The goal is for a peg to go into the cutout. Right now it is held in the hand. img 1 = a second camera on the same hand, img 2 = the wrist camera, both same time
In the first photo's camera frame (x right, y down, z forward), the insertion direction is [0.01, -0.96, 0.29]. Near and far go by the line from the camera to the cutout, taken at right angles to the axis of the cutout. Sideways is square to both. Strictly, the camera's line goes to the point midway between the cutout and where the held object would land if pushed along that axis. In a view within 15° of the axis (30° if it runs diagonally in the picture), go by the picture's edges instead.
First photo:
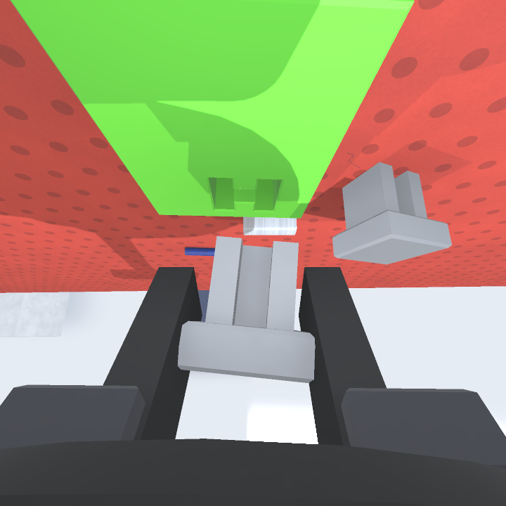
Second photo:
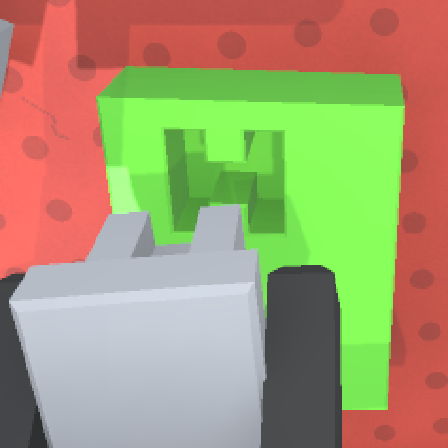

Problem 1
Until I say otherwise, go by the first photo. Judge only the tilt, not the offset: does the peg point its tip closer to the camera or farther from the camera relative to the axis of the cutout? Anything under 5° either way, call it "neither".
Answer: neither
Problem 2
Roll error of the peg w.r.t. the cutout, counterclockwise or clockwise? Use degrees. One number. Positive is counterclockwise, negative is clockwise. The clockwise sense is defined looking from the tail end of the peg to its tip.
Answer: +4
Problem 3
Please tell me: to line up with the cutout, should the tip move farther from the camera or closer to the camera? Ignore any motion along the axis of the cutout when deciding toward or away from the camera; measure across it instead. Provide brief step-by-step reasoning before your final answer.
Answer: The first photo: tip at [257, 250], cutout at [244, 197]
The second photo: tip at [183, 264], cutout at [226, 184]
Let g be the gap along the axis, d the offset away from the first photo's camera, and s the offset to the right in the first photo
s ≈ 4.2 mm
In the first photo it looks 15.0 mm out along the axis: 0.88 g + 0.47 d - 0.01 s = 15.0
In the second photo it looks 14.8 mm out along the axis: 0.48 g - 0.81 d + 0.33 s = 14.8
Solving: g = 19.7 mm, d = -4.9 mm
=> farther
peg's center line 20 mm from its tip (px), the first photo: [251, 321]
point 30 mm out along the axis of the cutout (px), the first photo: [242, 288]
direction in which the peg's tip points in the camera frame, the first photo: [0.09, -0.96, 0.26]
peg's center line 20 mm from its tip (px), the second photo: [164, 337]
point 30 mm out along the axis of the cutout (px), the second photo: [193, 274]
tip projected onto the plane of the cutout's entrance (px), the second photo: [206, 208]
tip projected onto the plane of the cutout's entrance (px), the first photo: [257, 189]
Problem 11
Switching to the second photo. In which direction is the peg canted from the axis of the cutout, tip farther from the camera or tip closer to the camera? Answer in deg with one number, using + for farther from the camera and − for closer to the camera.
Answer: +4
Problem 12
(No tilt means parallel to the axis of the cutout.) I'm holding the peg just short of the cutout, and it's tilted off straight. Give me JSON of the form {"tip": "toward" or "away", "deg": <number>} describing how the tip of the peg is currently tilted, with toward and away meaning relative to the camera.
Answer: {"tip": "away", "deg": 4}
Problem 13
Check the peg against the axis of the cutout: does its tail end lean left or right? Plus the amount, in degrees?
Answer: 4° right
